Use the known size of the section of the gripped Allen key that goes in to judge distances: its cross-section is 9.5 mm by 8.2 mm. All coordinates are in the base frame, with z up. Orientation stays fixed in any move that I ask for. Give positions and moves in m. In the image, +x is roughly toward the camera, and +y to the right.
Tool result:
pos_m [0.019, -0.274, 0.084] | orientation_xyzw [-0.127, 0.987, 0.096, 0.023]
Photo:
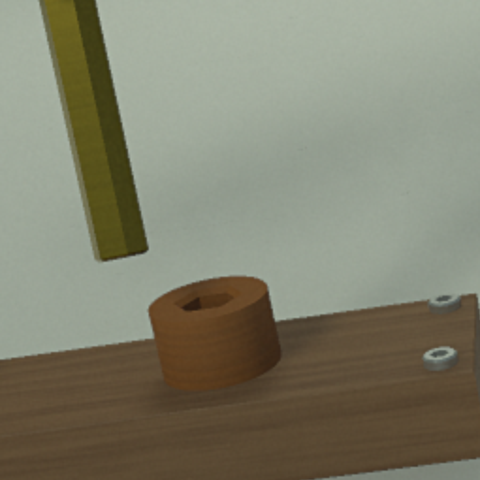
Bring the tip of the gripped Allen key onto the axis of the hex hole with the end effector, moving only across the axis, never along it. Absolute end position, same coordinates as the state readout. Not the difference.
[0.016, -0.262, 0.084]
